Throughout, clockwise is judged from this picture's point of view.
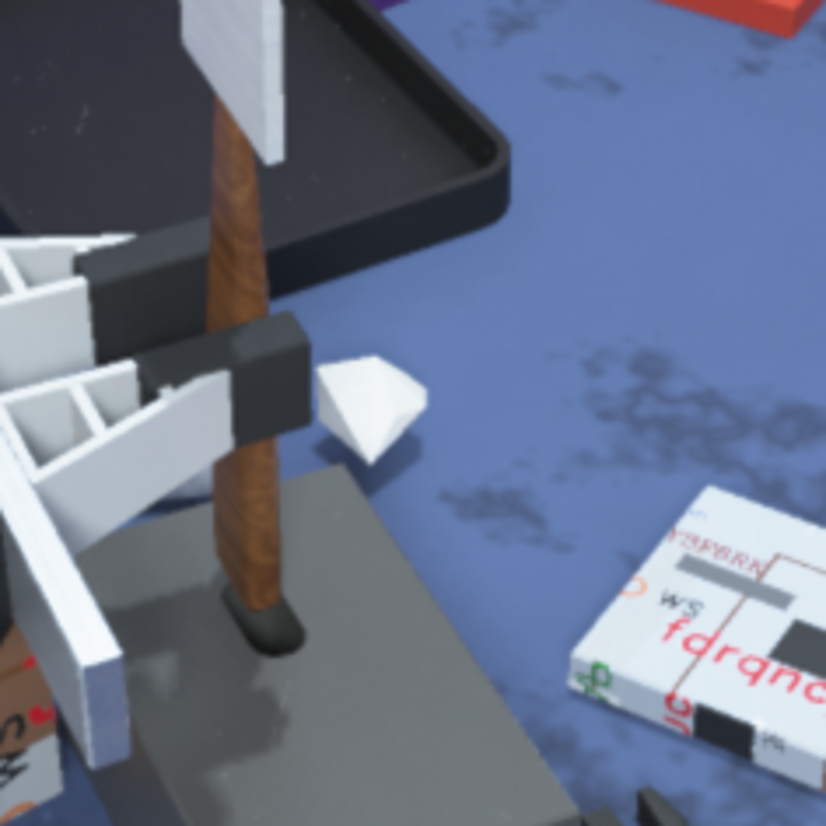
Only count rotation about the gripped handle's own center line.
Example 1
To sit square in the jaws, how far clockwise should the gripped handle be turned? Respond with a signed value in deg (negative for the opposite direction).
0
